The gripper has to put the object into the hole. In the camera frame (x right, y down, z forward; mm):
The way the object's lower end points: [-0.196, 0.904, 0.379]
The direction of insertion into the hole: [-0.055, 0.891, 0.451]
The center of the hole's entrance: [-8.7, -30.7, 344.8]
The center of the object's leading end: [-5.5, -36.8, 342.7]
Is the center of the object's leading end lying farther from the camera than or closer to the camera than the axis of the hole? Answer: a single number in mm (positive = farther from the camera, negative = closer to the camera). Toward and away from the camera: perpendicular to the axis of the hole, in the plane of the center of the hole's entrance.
0.9
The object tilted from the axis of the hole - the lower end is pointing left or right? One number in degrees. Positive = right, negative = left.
-8
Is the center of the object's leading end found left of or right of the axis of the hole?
right
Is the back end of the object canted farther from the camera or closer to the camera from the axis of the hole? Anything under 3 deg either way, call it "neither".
farther
